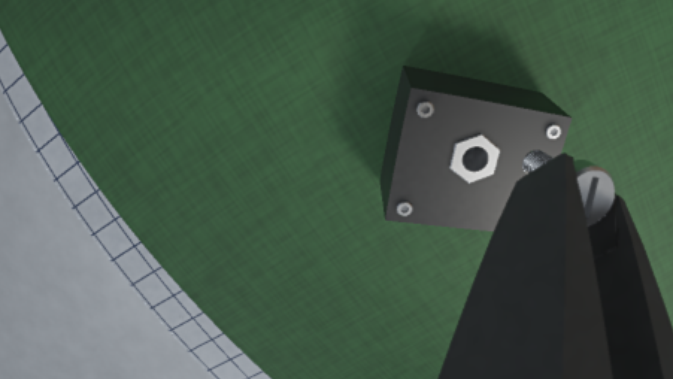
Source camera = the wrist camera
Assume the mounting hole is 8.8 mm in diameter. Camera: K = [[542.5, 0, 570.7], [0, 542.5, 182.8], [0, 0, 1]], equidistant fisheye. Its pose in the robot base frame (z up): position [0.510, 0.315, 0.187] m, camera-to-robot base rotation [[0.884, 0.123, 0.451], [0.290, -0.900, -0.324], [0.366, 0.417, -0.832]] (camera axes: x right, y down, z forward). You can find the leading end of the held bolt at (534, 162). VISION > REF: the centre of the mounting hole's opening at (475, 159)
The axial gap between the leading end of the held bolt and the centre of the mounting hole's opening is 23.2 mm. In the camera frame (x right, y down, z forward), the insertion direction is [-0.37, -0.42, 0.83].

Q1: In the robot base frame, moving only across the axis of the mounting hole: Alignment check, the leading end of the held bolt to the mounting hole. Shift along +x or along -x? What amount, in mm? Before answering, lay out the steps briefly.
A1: Move right ≈ -12.4 mm, along [0.95, 0.31, 0.00]
Move down in the image ≈ 6.5 mm, along [0.31, -0.95, 0.00]
x: -12.4 × 0.95 + 6.5 × 0.31 = -9.8 mm
Final answer: -x, 9.8 mm

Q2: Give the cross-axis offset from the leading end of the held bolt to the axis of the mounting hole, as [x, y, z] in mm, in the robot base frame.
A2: [-9.7, -10.0, 0.0]

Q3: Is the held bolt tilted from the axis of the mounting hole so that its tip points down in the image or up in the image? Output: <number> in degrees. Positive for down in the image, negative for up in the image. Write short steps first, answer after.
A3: Tip at (534, 162)
20 mm back along its center line: (570, 185)
If it were straight, that would be at (559, 193)
The difference has a component of 6.0 px up in the image
At about 3.57 px/mm, that's 6.0 / 3.57 = 1.7 mm
Its back end leans asin(1.7 / 20) = 5° that way, so its tip points down in the image
Final answer: 5

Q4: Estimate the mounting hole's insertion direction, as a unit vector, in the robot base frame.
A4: [0.00, 0.00, -1.00]

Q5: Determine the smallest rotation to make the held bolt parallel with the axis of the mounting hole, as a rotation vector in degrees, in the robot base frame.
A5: [7, -7, 0]

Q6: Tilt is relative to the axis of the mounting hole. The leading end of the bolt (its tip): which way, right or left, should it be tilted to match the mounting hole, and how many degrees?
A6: Right, 9°

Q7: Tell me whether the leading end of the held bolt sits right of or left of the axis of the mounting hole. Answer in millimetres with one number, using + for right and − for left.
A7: 12.4

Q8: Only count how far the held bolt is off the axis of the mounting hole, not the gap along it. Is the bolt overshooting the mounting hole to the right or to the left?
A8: right

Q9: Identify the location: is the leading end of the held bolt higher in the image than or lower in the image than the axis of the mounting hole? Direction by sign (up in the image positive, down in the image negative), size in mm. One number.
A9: 6.5

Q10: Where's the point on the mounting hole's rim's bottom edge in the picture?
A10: (476, 171)

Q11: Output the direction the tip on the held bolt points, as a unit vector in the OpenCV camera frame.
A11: [-0.50, -0.31, 0.81]

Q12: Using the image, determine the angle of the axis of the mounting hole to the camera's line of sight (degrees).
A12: 26°

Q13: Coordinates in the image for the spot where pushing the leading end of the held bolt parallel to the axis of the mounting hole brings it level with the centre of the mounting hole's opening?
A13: (512, 134)
